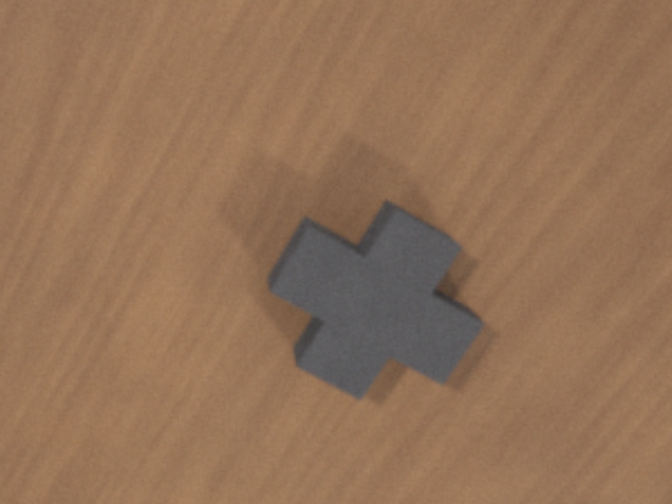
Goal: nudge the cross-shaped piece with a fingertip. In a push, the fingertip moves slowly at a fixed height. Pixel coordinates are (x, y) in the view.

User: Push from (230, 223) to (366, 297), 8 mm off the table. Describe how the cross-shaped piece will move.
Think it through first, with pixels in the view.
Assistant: In the view, it goes mostly right.
The center of mass is at (373, 300).
The push's line passes through the center of mass.
Pushing right, through the center of mass, slides it with almost no turn.
Answer: It slides along with almost no turn.
